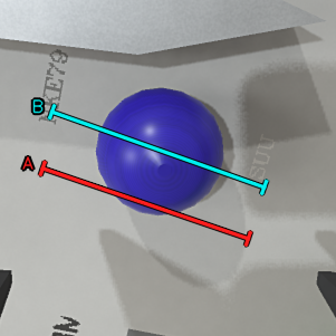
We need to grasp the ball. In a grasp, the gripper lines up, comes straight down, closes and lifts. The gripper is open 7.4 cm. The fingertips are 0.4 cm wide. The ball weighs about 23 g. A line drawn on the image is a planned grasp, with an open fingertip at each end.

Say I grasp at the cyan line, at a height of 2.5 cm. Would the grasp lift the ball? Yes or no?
Yes
